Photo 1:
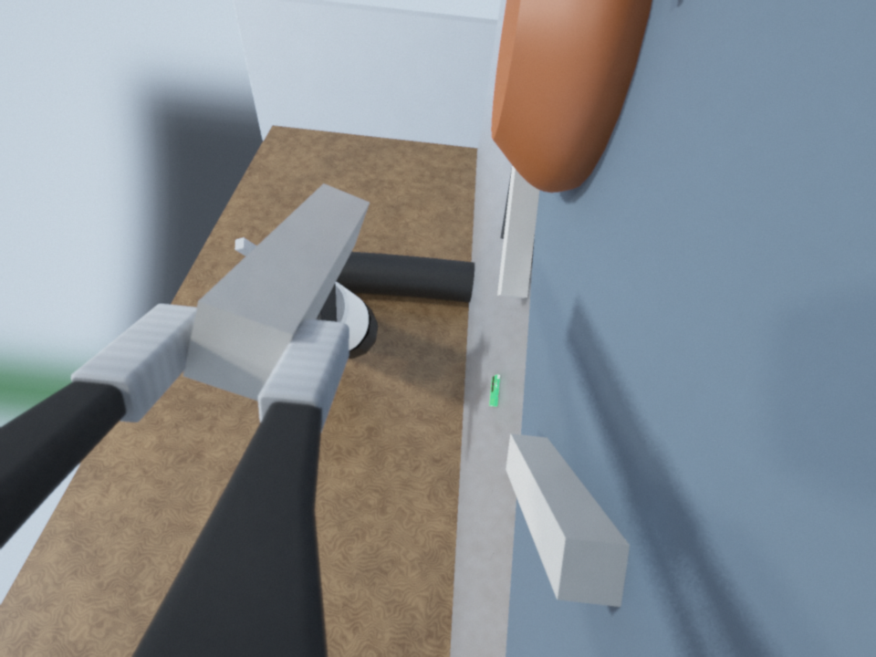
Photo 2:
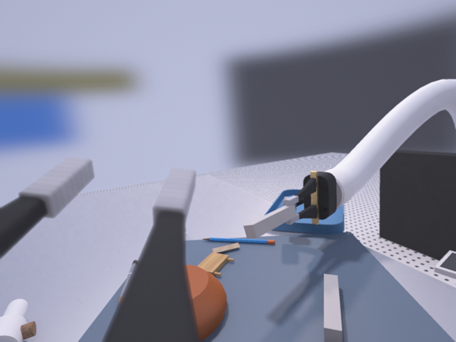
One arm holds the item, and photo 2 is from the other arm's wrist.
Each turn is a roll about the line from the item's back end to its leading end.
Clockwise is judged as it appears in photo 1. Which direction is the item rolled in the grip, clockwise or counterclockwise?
Clockwise
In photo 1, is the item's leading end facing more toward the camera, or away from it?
Away
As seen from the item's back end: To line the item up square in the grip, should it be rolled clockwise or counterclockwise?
Counterclockwise
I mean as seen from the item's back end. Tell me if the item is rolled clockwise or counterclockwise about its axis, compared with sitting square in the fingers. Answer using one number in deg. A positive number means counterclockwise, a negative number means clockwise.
-17
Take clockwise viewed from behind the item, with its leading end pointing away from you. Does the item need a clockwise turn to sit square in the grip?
No
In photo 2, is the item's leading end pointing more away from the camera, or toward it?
Toward
